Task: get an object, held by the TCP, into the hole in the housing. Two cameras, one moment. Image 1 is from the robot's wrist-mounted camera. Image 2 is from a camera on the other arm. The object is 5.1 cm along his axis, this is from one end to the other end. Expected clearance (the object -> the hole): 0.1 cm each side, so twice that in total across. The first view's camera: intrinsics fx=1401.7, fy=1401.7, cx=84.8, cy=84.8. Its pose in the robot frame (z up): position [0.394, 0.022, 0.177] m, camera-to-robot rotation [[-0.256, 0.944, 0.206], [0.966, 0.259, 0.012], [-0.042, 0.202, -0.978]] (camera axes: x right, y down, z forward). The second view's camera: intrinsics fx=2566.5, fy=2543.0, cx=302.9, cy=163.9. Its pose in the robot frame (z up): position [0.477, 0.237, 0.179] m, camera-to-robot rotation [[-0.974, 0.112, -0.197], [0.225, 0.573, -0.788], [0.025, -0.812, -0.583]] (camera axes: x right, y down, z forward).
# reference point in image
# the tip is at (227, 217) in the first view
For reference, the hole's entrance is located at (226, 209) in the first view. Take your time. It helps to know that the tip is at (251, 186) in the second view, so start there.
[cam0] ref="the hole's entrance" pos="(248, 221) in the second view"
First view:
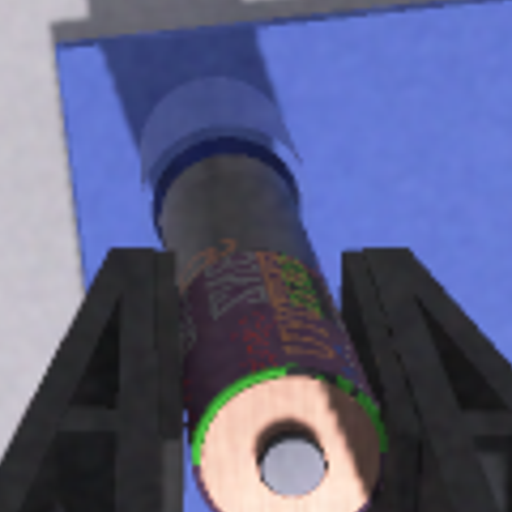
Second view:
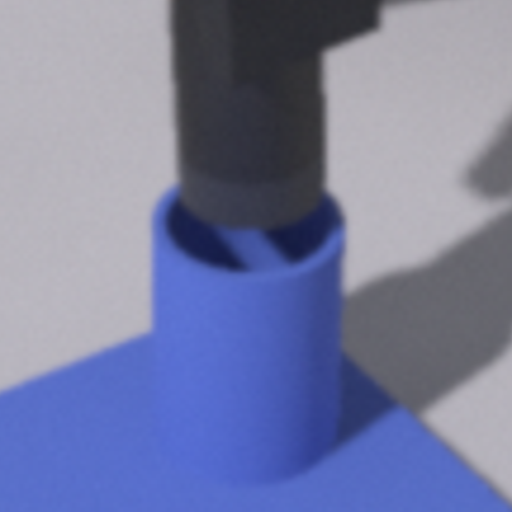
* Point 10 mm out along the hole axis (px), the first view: (232, 237)
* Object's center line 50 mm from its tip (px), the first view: (290, 459)
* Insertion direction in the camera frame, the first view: [0.04, -0.20, 0.98]
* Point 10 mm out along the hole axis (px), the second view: (249, 137)
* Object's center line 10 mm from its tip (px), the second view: (249, 104)
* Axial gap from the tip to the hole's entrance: 4 mm
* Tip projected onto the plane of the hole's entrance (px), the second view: (251, 219)
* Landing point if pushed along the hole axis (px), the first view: (225, 206)

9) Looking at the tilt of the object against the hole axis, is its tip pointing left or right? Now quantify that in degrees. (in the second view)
Right, 1.9 degrees

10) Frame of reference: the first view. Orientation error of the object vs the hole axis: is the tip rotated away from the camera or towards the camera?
Towards

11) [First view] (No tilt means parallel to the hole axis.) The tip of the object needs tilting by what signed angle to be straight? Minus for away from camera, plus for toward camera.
-3.5°
